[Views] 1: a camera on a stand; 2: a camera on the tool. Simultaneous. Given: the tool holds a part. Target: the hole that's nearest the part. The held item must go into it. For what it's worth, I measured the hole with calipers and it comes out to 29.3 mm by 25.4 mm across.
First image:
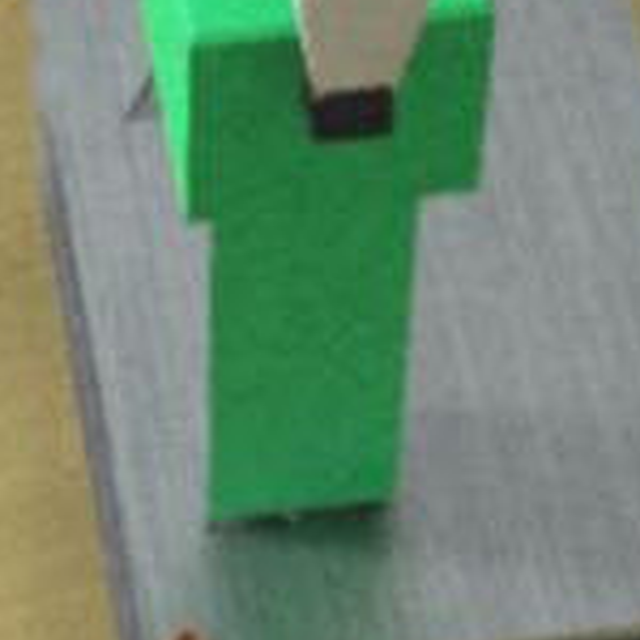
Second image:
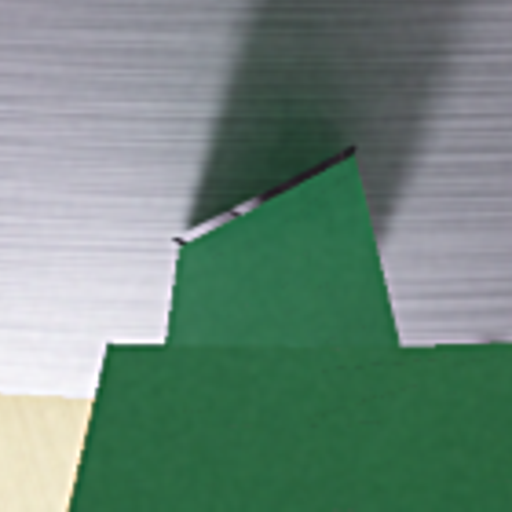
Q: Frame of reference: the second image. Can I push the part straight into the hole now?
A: Yes. It's lined up and straight, so guide it straight in.
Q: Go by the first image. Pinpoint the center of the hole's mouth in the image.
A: [293, 475]
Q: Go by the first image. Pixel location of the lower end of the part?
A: [292, 466]
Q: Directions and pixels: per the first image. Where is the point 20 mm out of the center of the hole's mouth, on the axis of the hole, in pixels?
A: [296, 388]
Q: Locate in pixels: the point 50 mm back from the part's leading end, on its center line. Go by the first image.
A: [302, 237]
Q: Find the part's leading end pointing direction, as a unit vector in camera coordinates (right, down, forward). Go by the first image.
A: [0.00, 0.64, 0.77]
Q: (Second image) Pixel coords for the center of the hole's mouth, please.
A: [292, 241]
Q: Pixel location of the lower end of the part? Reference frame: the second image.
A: [294, 248]
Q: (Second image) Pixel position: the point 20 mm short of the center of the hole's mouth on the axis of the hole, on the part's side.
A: [297, 293]
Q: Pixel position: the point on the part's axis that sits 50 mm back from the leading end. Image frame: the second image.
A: [307, 404]
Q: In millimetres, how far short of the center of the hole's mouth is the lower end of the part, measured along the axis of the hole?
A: 2.4 mm
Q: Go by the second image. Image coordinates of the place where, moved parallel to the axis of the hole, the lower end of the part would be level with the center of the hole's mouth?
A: [293, 242]
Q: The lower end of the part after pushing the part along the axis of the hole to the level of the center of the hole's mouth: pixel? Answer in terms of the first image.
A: [292, 476]
